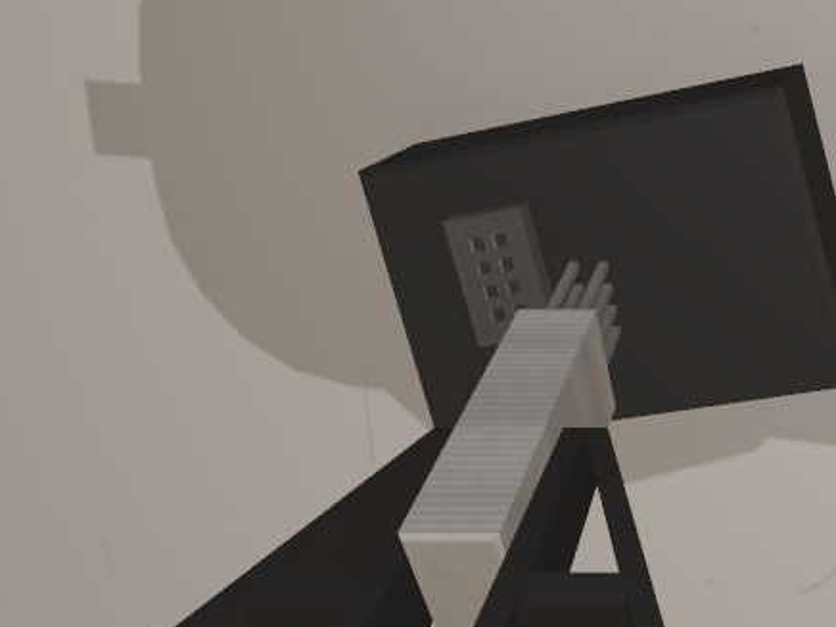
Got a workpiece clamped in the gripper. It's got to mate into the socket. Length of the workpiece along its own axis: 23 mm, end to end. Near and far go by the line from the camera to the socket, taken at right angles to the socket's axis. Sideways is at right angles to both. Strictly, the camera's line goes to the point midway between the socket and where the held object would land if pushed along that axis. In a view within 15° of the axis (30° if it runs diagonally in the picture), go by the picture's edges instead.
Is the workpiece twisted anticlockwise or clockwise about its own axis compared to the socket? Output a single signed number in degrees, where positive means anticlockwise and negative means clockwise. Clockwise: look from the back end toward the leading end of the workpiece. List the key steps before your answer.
Across its leading end, its midline runs from [577, 297] to [614, 297]
Matched to the socket, that would run from [578, 301] to [613, 294]
So it's rolled about 14° clockwise
Answer: -14
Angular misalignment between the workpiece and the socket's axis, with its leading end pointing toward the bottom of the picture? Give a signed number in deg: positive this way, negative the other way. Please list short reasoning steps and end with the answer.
Leading end at [595, 297]
20 mm back along its center line: [489, 541]
If it were straight, that would be at [440, 466]
The difference has a component of 90.6 px toward the bottom of the picture
At about 15.43 px/mm, that's 90.6 / 15.43 = 5.9 mm
Its back end leans asin(5.9 / 20) = 17° that way, so its leading end points toward the top of the picture
Answer: -17
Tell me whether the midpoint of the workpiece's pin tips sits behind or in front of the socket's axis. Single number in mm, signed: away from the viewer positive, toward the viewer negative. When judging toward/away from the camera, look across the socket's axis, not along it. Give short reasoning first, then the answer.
Leading end at [595, 297], socket at [498, 278]
Gap along the axis ≈ 7.6 mm
Pushed straight in, it lands at [634, 255]
Its miss has a component of 114.4 px toward the viewer
Scale that way ≈ 8.94 px/mm
Offset = 114.4 / 8.94 = 12.8 mm
Answer: -12.8
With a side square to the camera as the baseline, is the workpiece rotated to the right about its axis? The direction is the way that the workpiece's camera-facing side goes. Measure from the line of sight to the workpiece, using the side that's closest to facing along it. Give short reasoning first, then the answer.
Across its leading end, its midline runs from [577, 297] to [614, 297]
Square to the camera, that would run from [577, 291] to [613, 303]
So it's rolled about 25° to the left
Answer: No
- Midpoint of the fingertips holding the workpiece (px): [527, 453]
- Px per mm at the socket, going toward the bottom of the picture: 9.9
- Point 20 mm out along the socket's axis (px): [336, 414]
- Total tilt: 18 degrees
